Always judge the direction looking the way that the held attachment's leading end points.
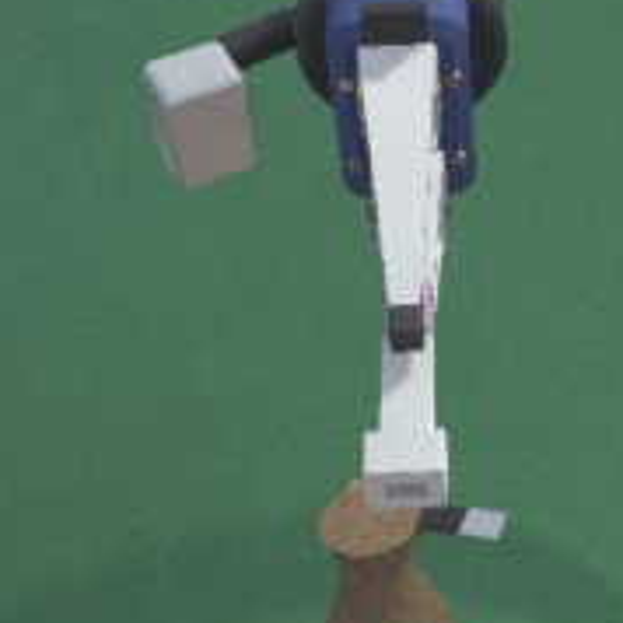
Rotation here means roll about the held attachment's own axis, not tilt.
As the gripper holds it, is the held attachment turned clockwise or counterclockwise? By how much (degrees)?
0°
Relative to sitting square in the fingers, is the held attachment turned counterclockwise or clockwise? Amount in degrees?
0°
